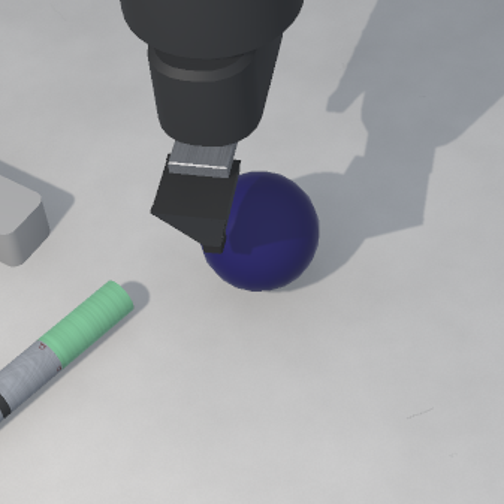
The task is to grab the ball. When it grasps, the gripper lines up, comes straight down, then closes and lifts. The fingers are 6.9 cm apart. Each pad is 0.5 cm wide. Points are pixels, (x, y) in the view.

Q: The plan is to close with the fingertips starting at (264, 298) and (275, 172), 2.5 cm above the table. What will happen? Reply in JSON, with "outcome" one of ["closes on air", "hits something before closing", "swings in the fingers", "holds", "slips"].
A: {"outcome": "holds"}
